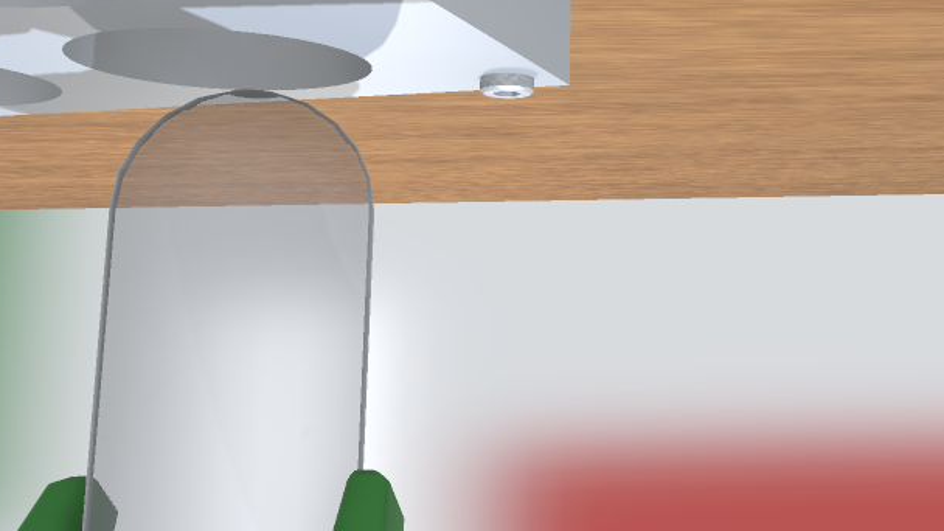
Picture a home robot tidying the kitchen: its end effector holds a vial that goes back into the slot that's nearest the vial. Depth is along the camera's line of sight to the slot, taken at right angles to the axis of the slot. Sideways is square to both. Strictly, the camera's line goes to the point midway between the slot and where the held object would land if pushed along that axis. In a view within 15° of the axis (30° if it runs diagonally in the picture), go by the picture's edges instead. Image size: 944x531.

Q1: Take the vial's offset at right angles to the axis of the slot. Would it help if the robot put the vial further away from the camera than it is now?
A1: No
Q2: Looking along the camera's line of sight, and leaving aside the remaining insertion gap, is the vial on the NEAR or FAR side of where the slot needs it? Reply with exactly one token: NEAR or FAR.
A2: FAR
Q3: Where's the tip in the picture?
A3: (254, 94)
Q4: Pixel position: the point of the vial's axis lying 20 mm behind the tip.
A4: (242, 278)
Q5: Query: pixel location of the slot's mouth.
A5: (224, 62)
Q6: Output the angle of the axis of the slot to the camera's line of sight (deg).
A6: 78
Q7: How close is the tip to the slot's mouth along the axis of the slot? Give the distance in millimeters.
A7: 2 mm
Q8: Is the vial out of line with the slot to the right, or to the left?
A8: right
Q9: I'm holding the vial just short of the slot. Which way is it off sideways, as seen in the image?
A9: Right.
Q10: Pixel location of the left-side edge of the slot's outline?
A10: (63, 52)
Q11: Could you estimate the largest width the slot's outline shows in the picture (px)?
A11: 310
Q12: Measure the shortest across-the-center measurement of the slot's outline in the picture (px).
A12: 59
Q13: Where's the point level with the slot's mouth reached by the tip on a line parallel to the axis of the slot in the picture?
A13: (255, 76)
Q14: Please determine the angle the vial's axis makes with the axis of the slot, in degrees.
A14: 0
